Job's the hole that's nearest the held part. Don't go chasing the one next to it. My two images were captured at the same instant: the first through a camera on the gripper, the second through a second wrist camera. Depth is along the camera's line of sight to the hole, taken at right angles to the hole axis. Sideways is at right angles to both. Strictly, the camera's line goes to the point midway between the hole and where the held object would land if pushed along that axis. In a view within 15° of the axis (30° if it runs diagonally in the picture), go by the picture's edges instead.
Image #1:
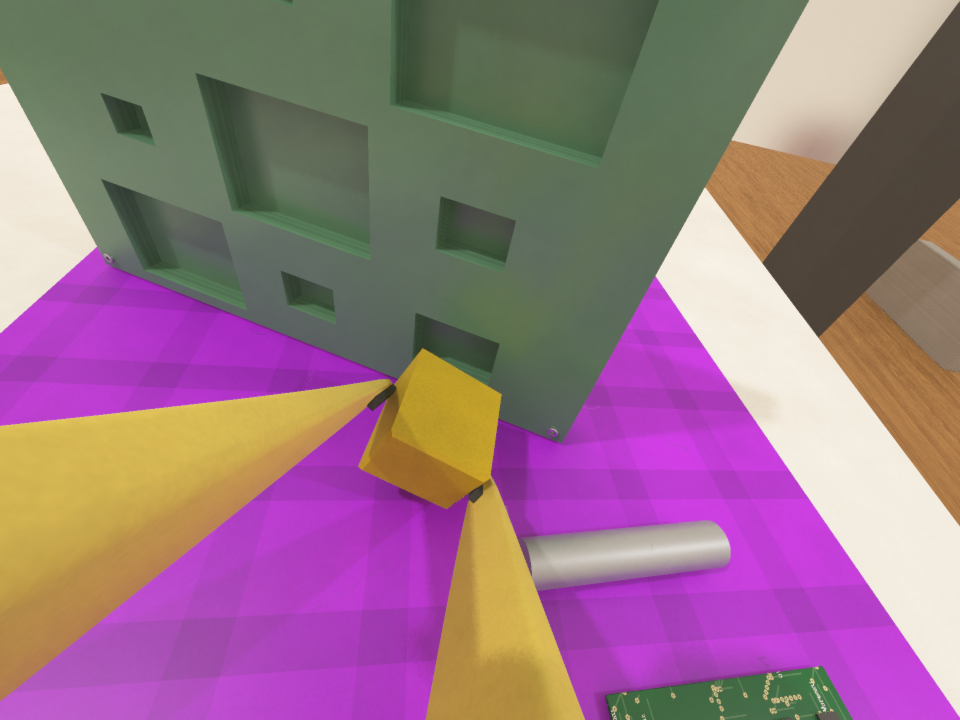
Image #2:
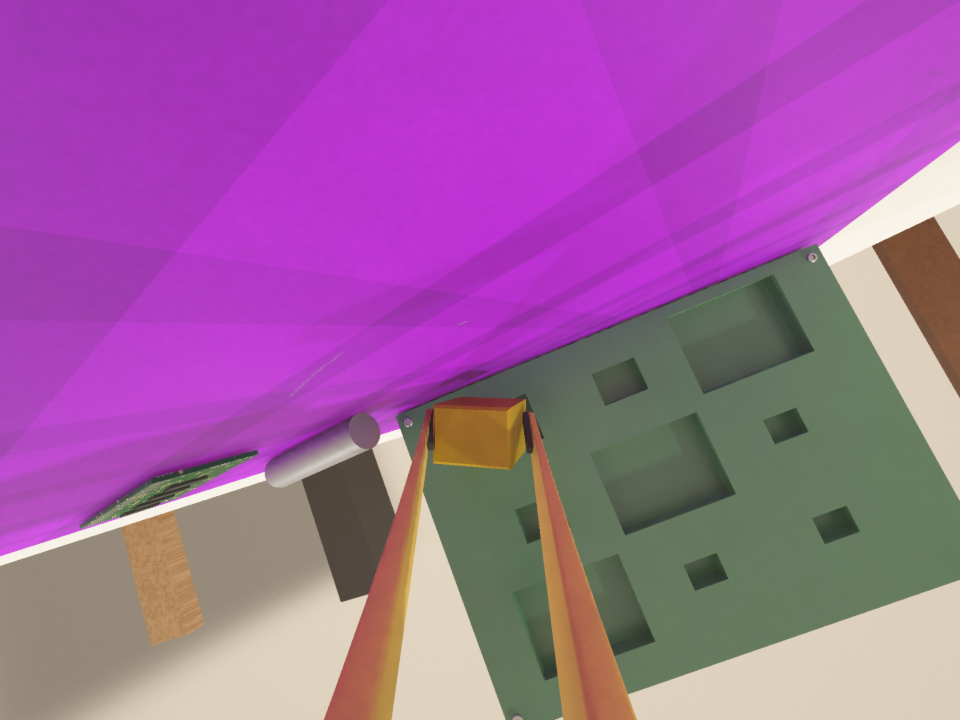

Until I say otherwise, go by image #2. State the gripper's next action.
Swing the held part's rear end 10 degrees right and 6 degrees up in the image, pivoting on its leading end. Twist it 23 degrees counterclockwise, as seen from its rear end. Move the held part 5.1 mm right and 3.0 mm down in the image. Then guide it straight in.
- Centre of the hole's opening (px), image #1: (452, 352)
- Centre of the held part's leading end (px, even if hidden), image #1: (446, 388)
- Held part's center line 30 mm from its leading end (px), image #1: (426, 459)
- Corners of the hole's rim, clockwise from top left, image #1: (415, 312), (499, 343), (487, 389), (411, 360)
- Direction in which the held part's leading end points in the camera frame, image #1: [0.14, -0.65, 0.75]
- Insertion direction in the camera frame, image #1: [0.33, -0.62, 0.71]
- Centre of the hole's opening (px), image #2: (505, 427)
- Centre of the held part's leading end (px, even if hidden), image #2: (492, 422)
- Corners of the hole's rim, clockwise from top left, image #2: (467, 416), (525, 393), (544, 438), (484, 461)
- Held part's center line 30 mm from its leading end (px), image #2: (474, 434)
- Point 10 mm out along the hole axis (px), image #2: (504, 428)
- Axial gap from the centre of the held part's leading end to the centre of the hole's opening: 13.2 mm
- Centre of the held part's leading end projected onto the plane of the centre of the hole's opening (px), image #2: (495, 421)
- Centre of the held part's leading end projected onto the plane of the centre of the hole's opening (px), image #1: (460, 364)
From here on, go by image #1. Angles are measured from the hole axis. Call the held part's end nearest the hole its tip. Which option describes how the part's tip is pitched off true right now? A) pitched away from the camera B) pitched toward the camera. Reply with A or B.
A
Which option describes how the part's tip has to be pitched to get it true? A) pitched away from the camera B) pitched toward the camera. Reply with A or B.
B
